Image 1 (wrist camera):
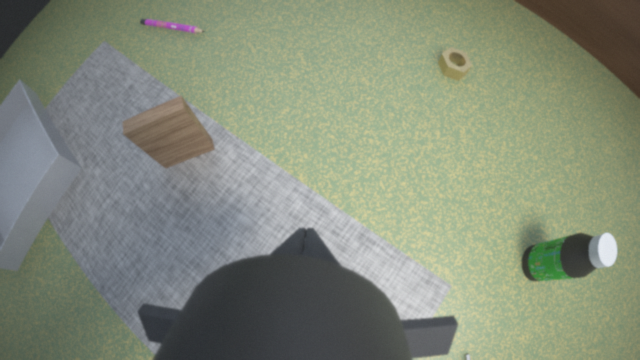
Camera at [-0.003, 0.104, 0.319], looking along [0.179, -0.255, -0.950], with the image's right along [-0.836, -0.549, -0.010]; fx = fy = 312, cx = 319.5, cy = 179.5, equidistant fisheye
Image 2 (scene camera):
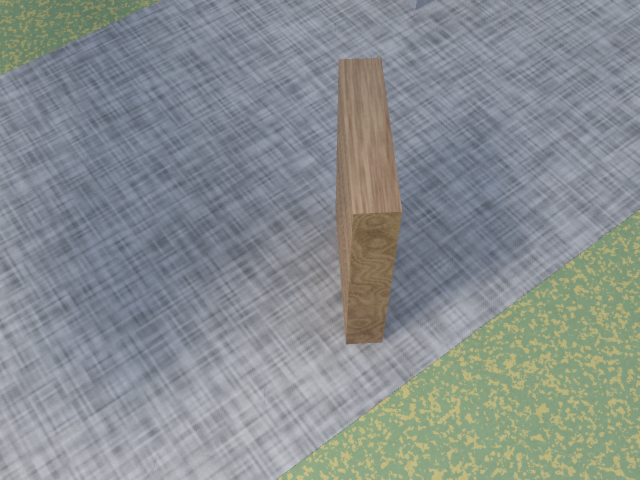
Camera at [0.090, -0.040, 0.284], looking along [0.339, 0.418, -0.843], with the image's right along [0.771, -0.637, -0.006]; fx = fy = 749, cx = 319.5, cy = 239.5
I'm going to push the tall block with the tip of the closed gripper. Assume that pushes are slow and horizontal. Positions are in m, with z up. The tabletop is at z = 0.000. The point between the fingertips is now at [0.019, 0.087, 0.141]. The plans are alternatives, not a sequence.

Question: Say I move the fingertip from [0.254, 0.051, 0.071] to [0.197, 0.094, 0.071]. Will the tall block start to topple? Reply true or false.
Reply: true

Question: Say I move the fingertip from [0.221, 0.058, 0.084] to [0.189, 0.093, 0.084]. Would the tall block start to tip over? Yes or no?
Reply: Yes

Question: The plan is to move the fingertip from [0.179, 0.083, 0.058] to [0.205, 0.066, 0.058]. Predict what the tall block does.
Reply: It starts to tip over.

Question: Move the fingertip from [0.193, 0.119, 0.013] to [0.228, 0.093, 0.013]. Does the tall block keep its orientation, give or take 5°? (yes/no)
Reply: no
